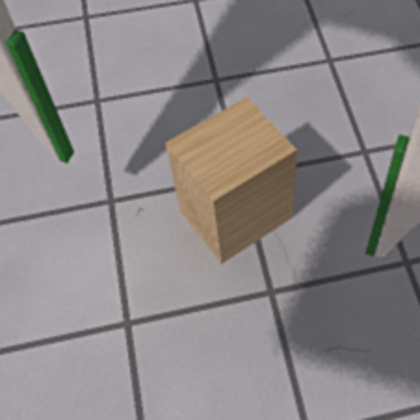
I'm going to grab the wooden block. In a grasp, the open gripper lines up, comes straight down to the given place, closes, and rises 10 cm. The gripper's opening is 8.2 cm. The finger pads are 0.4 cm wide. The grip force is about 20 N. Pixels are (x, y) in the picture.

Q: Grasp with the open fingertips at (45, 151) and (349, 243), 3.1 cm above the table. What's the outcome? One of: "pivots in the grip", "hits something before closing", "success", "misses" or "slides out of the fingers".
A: slides out of the fingers
